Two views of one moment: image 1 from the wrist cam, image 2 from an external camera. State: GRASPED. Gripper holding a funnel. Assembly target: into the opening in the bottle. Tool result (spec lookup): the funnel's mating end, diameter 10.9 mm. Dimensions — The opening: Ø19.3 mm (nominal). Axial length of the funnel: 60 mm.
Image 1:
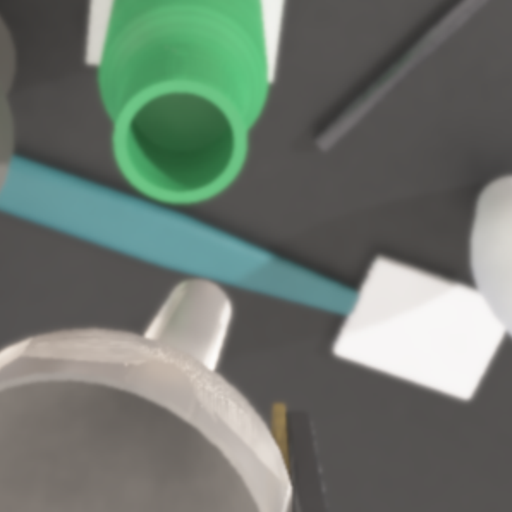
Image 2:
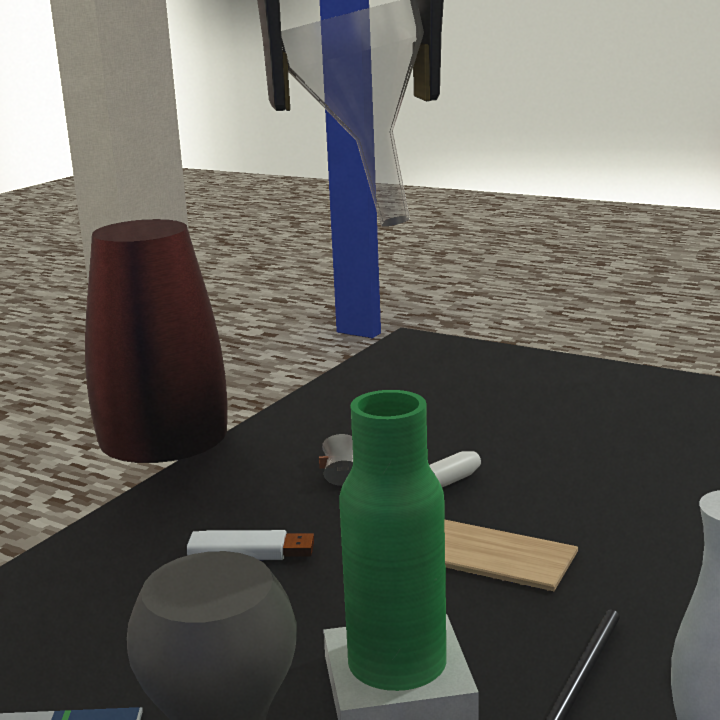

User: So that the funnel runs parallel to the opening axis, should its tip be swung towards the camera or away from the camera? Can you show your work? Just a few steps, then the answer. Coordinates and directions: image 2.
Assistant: If it were straight, the funnel would be seen about 77° from end-on
It's seen about 79° from end-on
Its back end leans 79 - 77 = 2° away from the camera, so its tip points towards the camera
=> away

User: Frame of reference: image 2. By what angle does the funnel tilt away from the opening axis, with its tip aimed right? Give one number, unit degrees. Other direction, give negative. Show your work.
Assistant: Tip at (395, 222)
50 mm back along its center line: (354, 50)
If it were straight, that would be at (390, 45)
The difference has a component of 36.2 px left
At about 3.58 px/mm, that's 36.2 / 3.58 = 10.1 mm
Its back end leans asin(10.1 / 50) = 12° that way, so its tip points right
=> 12

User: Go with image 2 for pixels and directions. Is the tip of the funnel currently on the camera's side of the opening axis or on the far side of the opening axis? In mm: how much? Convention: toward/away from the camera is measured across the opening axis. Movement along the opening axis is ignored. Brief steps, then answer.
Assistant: Image 2: tip at (395, 222), opening at (388, 404)
Image 1: tip at (199, 308), opening at (180, 142)
Let g be the gap along the axis, d the offset away from image 2's camera, and s the offset to the right in image 2
s ≈ 3.9 mm
In image 2 it looks 53.5 mm out along the axis: 0.92 g + 0.39 d = 53.5
In image 1 it looks 23.0 mm out along the axis: 0.4 g - 0.9 d + 0.2 s = 23.0
Solving: g = 57.7 mm, d = 1.0 mm
=> far side, 1.0 mm
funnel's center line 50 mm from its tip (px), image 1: (109, 500)
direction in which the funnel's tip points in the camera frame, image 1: [0.20, -0.26, 0.94]
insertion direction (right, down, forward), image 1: [0.02, -0.35, 0.94]
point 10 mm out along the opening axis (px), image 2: (387, 374)
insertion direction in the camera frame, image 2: [0.04, 0.94, 0.35]
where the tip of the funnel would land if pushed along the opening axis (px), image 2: (400, 402)
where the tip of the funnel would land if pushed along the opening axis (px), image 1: (202, 144)

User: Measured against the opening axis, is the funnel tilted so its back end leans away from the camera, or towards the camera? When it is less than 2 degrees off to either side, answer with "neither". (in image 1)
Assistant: towards

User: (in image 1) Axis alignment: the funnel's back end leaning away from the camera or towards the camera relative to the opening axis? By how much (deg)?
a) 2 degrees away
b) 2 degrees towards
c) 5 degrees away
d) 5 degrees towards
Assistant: d
